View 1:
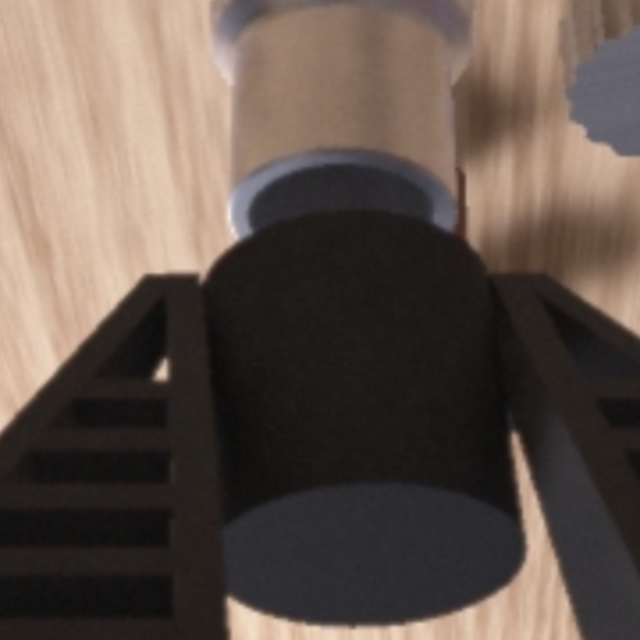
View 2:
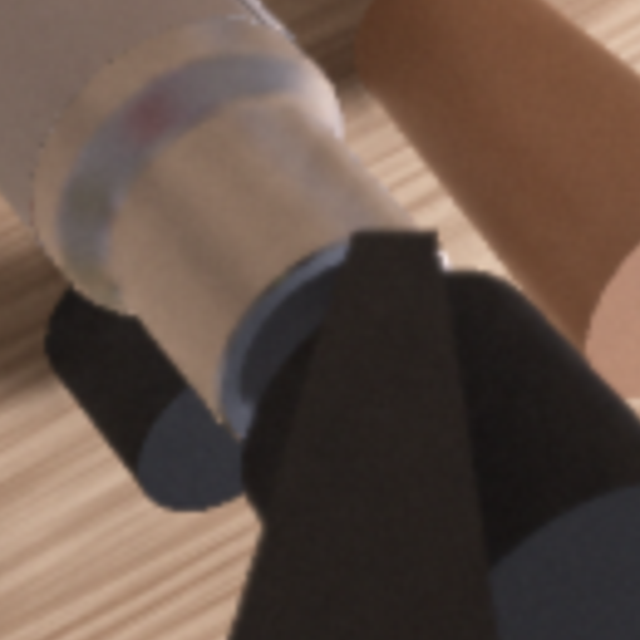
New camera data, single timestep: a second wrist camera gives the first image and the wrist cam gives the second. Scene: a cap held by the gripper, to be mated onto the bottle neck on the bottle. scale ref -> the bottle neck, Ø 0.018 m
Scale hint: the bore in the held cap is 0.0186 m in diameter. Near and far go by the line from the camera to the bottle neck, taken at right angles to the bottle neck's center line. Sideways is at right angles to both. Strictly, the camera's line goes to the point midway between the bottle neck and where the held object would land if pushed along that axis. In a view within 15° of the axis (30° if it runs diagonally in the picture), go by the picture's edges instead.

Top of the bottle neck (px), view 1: (341, 218)
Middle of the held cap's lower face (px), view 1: (343, 291)
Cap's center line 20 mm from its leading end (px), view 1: (363, 533)
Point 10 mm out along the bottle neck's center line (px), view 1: (342, 329)
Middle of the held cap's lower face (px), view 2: (393, 408)
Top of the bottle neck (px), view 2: (339, 344)
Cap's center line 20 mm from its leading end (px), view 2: (565, 610)
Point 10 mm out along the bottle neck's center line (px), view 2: (422, 442)
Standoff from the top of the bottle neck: 7 mm
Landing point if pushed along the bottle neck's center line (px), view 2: (338, 343)
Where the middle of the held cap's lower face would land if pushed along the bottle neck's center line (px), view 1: (343, 218)

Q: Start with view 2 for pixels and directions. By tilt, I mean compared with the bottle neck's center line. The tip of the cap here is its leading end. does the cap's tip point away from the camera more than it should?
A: yes

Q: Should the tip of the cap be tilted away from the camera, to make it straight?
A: No

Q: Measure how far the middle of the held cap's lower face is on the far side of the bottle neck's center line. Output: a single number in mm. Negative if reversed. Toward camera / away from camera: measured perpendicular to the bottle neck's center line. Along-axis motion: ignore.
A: 0

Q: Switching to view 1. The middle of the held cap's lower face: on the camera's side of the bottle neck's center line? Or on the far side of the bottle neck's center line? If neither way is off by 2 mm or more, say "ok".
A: ok
